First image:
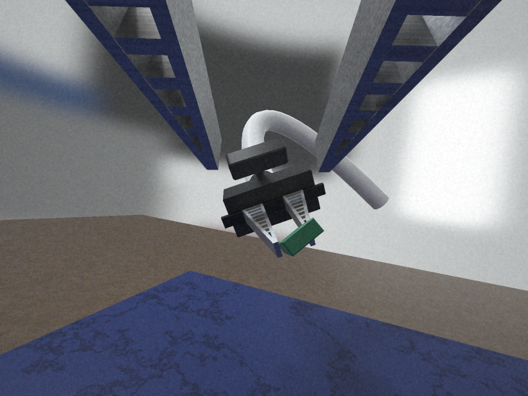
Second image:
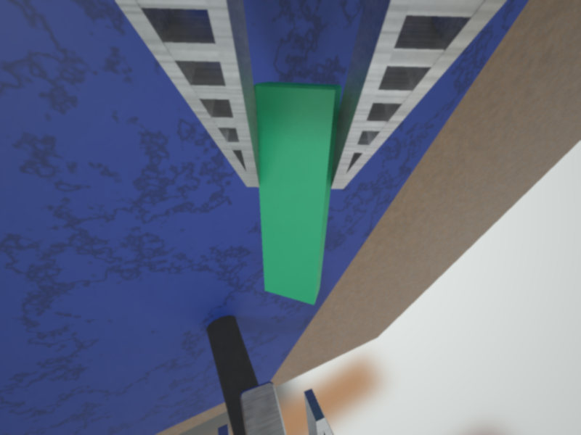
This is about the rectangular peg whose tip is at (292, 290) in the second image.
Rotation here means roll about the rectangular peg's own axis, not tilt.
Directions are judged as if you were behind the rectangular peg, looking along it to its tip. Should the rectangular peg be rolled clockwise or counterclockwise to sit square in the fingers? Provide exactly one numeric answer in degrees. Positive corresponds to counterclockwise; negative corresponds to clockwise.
19.4
